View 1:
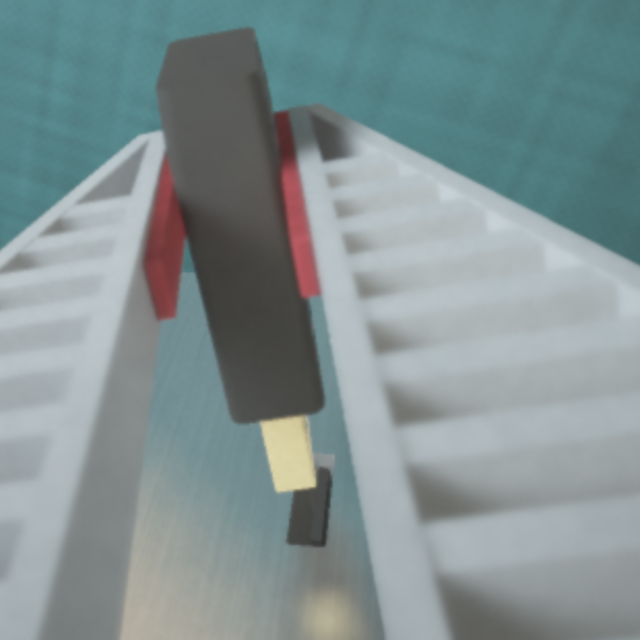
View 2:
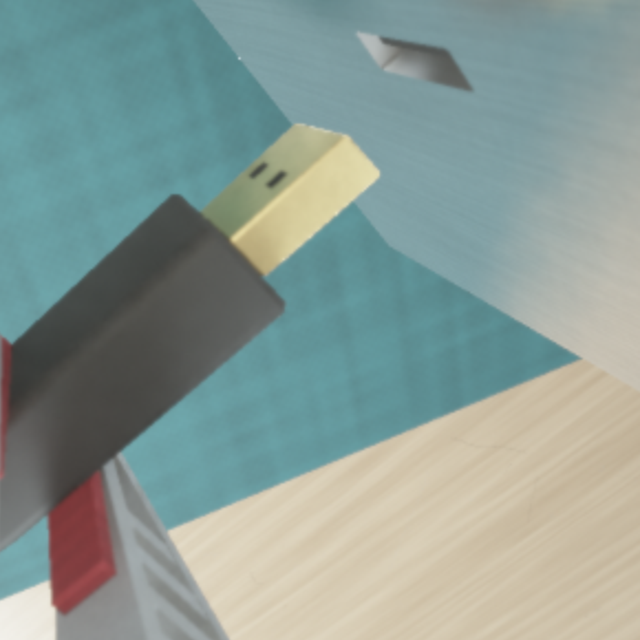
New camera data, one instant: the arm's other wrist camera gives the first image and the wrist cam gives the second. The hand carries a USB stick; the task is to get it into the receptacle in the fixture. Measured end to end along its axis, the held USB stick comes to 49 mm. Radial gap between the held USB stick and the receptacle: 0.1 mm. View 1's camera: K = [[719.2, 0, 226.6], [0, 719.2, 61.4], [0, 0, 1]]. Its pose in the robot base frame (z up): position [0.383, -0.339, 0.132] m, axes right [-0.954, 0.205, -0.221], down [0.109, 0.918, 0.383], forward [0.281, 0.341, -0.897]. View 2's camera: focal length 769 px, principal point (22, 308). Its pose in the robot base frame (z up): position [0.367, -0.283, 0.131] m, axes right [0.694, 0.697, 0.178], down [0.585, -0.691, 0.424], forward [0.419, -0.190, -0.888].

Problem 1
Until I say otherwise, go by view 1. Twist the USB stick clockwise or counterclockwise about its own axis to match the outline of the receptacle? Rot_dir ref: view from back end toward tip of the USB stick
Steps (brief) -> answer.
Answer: Across its tip, its midline runs from (273, 449) to (311, 443)
Matched to the receptacle, that would run from (273, 445) to (311, 447)
So it's rolled about 13° counterclockwise
So: clockwise
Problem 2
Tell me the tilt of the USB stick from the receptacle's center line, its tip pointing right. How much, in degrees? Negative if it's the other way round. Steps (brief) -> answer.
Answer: Tip at (292, 446)
30 mm back along its center line: (245, 227)
If it were straight, that would be at (242, 234)
The difference has a component of 5.0 px right
At about 9.56 px/mm, that's 5.0 / 9.56 = 0.5 mm
Its back end leans asin(0.5 / 30) = 1° that way, so its tip points left
So: -1
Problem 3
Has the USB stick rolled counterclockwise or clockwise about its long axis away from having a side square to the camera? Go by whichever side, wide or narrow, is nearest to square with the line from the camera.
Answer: clockwise
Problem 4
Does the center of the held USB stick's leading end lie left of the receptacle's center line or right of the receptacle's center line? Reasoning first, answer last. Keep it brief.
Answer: Tip at (292, 446), receptacle at (311, 496)
Gap along the axis ≈ 8.9 mm
Pushed straight in, it lands at (305, 499)
Its miss has a component of 7.3 px left
Scale that way ≈ 8.17 px/mm
Offset = 7.3 / 8.17 = 0.9 mm
So: left
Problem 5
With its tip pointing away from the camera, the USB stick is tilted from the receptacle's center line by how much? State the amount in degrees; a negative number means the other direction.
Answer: -2
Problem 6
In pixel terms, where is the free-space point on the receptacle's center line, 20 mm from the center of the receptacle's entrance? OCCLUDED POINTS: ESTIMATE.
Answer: (282, 370)
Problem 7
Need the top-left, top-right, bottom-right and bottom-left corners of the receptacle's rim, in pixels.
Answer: (299, 452), (335, 454), (325, 547), (285, 544)
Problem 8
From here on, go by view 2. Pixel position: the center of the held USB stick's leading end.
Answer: (336, 146)
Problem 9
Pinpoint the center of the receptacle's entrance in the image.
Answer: (411, 60)
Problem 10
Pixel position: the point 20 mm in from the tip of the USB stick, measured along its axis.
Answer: (160, 304)
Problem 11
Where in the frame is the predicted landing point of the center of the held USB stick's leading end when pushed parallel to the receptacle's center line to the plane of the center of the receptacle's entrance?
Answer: (419, 67)
